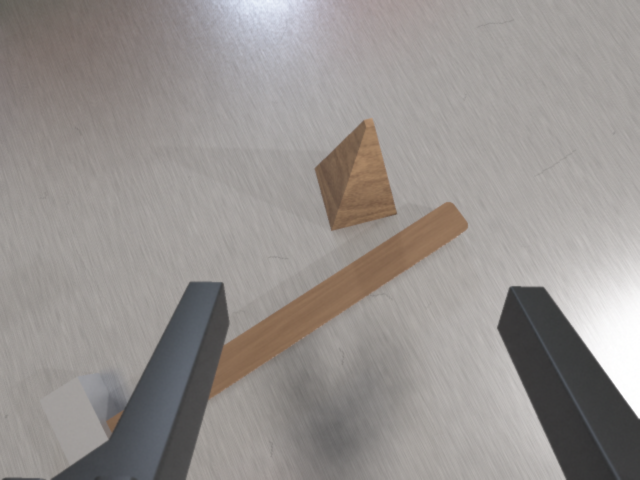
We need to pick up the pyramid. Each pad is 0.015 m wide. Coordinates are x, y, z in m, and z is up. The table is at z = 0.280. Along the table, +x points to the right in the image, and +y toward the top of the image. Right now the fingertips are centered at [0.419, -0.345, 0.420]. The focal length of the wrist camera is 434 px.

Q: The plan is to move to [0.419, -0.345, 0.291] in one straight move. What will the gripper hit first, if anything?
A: The hammer

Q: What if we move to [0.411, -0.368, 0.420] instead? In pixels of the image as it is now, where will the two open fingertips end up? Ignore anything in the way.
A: [191, 395] and [478, 401]

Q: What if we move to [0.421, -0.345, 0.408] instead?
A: [244, 307] and [494, 310]
